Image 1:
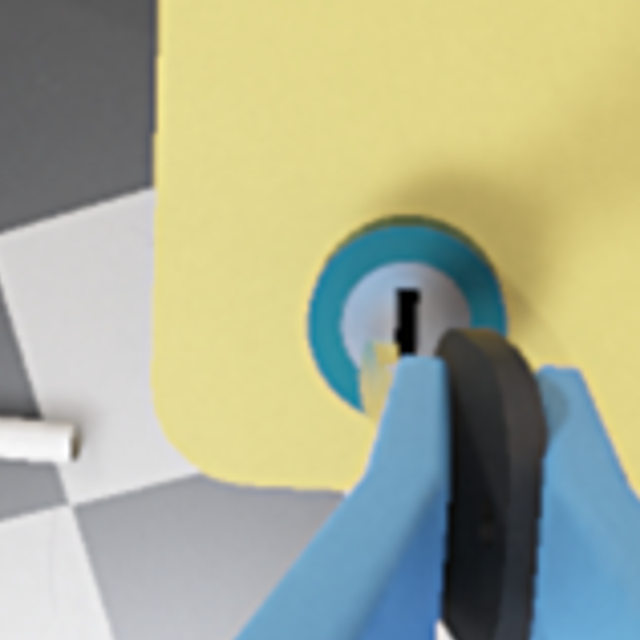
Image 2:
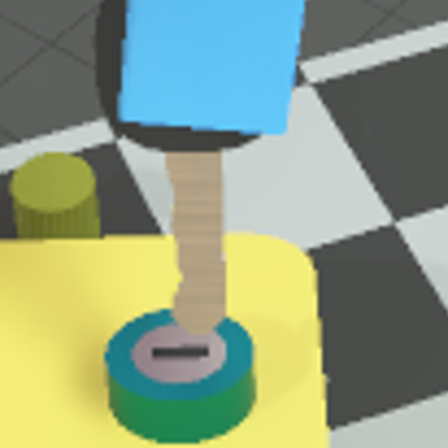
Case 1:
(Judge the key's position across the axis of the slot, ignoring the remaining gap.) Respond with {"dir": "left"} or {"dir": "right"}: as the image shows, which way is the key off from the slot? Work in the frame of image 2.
{"dir": "right"}

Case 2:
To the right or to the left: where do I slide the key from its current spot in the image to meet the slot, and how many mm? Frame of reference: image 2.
To the left, 3.0 mm

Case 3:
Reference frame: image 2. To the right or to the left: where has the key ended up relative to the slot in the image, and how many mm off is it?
To the right, 3.0 mm

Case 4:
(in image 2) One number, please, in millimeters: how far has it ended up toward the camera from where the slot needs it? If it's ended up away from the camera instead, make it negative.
+3.7 mm

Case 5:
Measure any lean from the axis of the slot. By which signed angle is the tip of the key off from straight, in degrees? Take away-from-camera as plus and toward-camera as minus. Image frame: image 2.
-14.8°

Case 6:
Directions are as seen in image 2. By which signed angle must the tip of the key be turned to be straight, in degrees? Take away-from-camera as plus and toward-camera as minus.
+14.8°
